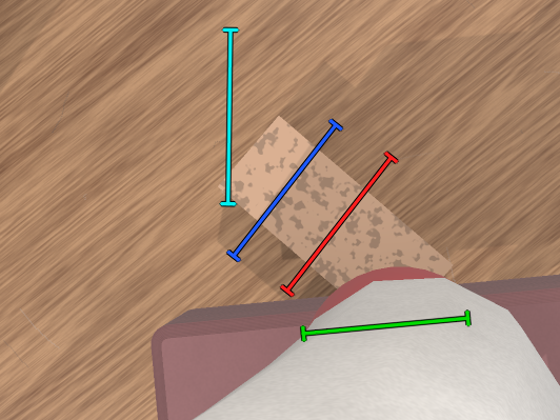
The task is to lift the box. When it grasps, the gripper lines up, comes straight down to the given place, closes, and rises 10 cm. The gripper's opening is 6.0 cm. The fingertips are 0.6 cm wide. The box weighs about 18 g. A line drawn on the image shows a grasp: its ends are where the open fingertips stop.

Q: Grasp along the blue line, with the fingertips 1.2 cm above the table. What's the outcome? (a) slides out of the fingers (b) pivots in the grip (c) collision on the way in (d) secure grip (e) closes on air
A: d
